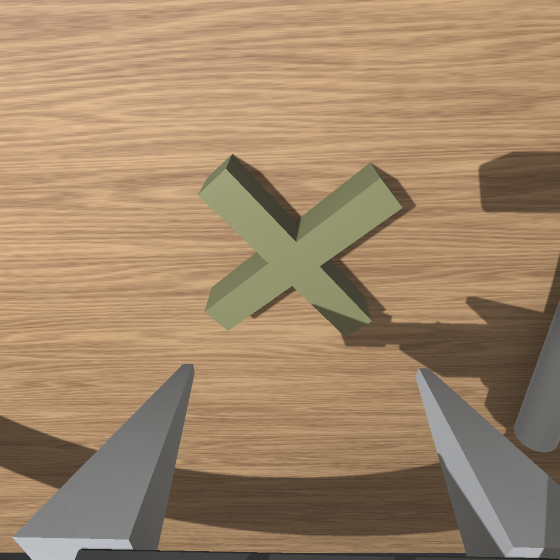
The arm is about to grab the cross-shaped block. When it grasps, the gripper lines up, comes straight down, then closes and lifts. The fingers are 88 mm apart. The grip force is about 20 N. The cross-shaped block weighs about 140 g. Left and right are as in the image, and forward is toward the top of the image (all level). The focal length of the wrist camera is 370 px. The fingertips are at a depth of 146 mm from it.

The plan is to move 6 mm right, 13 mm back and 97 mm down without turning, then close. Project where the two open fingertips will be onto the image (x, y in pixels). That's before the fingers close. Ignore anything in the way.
(238, 266) and (377, 268)

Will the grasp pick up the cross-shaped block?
Yes
